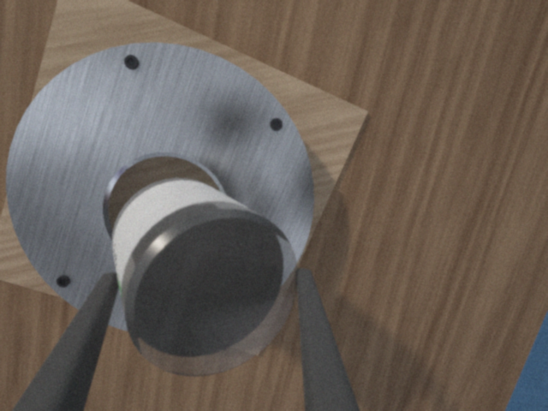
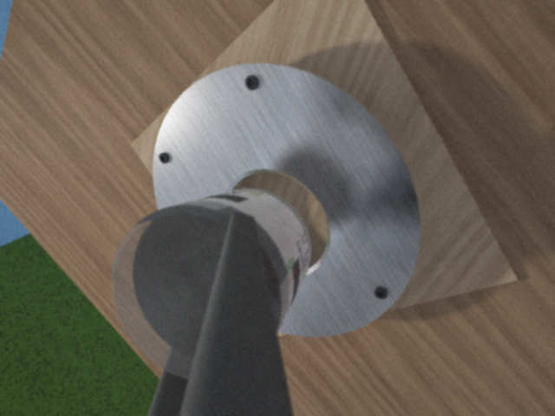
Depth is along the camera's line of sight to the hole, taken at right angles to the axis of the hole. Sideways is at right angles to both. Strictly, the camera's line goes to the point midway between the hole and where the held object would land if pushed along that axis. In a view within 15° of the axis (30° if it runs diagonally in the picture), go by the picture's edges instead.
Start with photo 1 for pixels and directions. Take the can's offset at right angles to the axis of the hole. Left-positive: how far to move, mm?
8.9 mm

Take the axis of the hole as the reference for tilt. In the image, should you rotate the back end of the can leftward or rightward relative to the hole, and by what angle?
Leftward, 17.8°

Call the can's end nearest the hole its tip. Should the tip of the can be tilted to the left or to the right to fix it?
The tip should be tilted to the right.

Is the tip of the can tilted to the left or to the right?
The tip is tilted to the left.
